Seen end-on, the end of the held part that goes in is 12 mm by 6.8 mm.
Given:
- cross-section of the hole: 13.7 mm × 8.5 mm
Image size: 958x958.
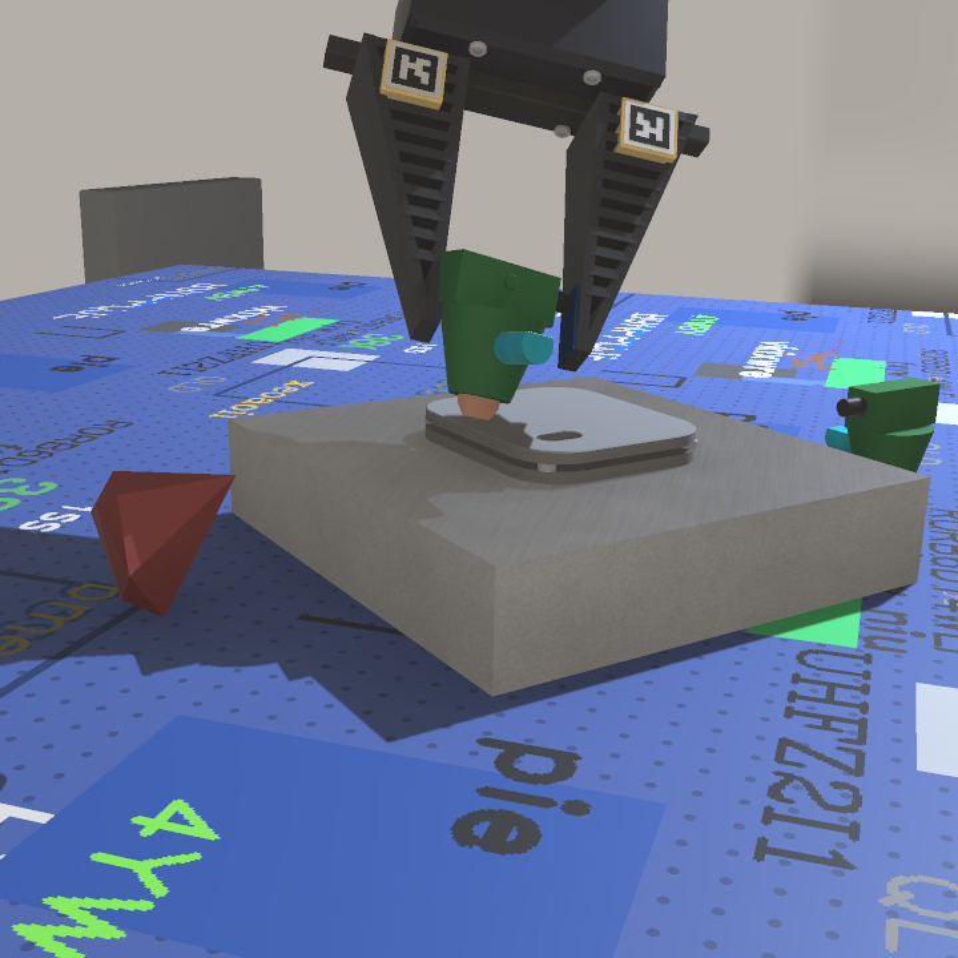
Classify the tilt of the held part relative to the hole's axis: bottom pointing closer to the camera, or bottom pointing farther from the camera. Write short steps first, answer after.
If it were straight, the held part would be seen about 76° from end-on
It's seen about 94° from end-on
Its top leans 94 - 76 = 18° farther from the camera, so its bottom points closer to the camera
Answer: Closer
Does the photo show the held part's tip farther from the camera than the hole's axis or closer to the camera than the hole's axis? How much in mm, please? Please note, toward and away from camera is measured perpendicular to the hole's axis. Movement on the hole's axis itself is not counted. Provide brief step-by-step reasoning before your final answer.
Bottom at [475, 418], hole at [558, 435]
Gap along the axis ≈ 6.8 mm
Pushed straight in, it lands at [475, 442]
Its miss has a component of 9.2 px closer to the camera
Scale that way ≈ 0.92 px/mm
Offset = 9.2 / 0.92 = 10.0 mm
Answer: 10.0 mm closer
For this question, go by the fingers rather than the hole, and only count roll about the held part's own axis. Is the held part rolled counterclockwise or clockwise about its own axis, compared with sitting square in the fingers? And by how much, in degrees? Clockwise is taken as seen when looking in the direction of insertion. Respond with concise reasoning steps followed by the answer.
Across its bottom, its midline runs from [464, 415] to [487, 420]
Square in the fingers, that would run from [462, 415] to [489, 420]
So it's rolled about 21° counterclockwise
Answer: 21° counterclockwise
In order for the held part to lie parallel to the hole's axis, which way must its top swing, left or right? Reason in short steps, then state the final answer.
Bottom at [475, 418]
30 mm back along its center line: [494, 307]
If it were straight, that would be at [478, 306]
The difference has a component of 15.6 px right
At about 3.78 px/mm, that's 15.6 / 3.78 = 4.1 mm
Its top leans asin(4.1 / 30) = 8° that way, so its bottom points left
Answer: Left
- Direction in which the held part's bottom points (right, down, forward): [-0.17, 0.99, -0.02]
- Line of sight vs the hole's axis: 76°
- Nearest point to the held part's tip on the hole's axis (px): [559, 411]
